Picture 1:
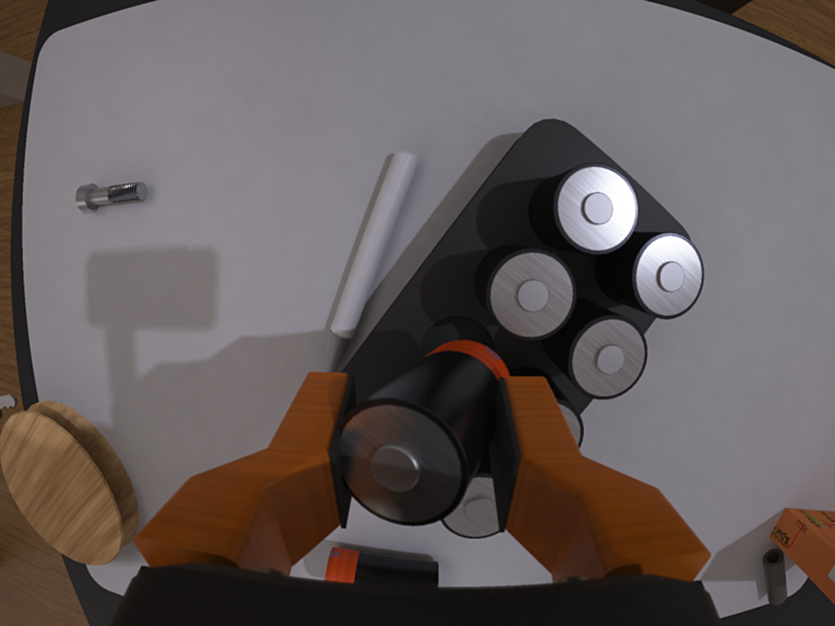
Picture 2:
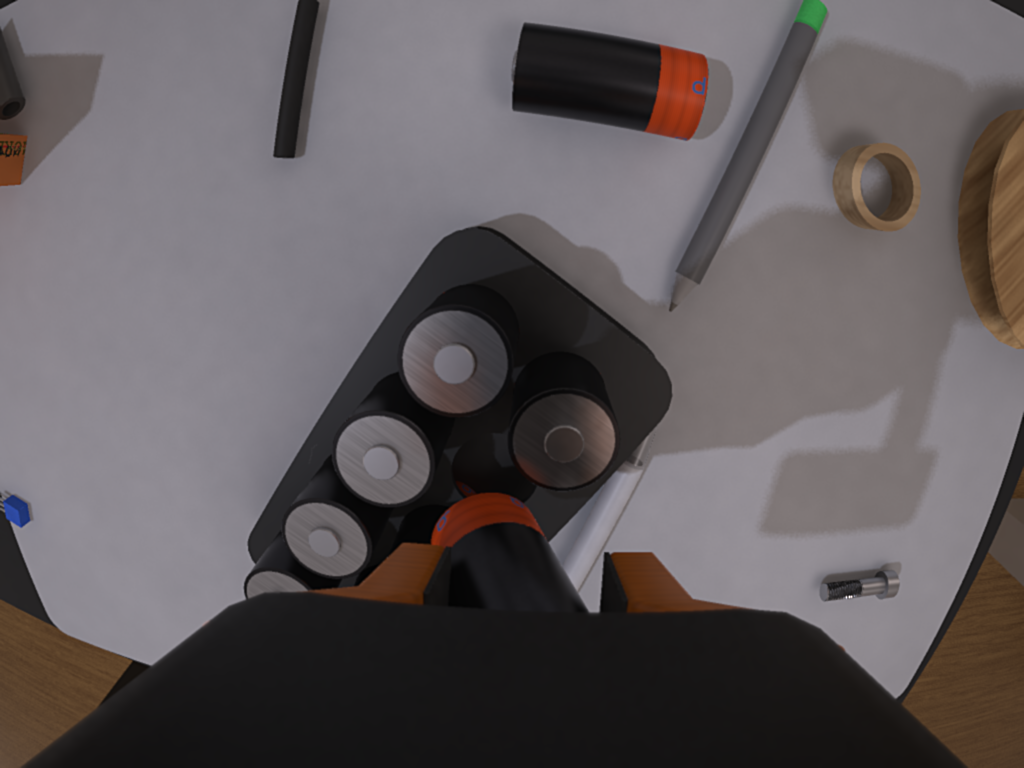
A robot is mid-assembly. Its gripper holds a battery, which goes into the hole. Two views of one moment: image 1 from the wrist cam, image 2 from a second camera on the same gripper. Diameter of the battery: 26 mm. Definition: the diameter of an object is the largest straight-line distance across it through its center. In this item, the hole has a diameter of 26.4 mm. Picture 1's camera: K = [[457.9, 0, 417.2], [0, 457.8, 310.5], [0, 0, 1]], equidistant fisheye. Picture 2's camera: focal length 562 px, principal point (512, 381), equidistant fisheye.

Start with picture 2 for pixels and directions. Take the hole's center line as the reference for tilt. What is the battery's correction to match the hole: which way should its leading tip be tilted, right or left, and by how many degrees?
Right, 18 degrees
